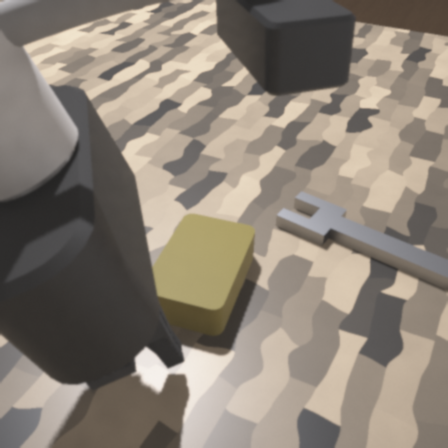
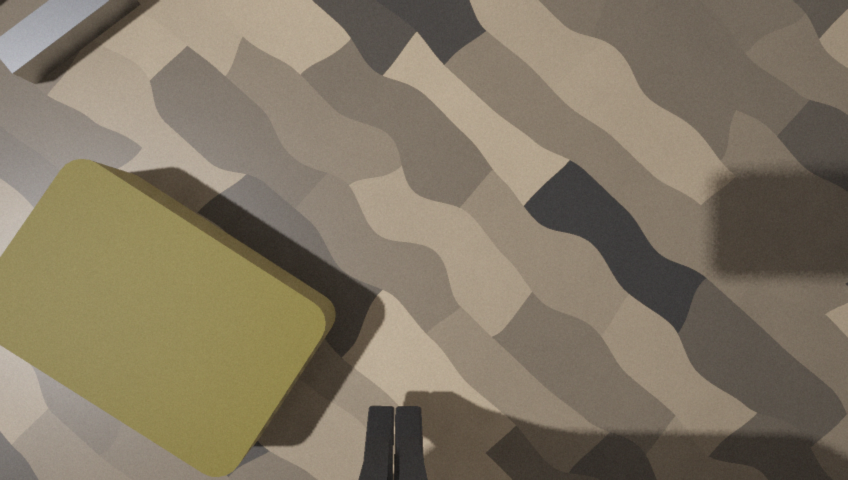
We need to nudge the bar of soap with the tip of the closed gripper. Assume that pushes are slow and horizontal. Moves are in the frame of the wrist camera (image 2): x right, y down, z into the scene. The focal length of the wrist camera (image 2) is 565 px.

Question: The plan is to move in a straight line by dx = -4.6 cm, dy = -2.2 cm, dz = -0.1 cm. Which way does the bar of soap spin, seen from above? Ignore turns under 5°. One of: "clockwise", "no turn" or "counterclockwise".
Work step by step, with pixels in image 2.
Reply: The push goes from [394, 421] to [233, 345].
In image 2, it goes mostly left.
The center of mass is at [167, 313].
The push's line passes through the center of mass.
Pushing left, through the center of mass, slides it with almost no turn.
Answer: no turn
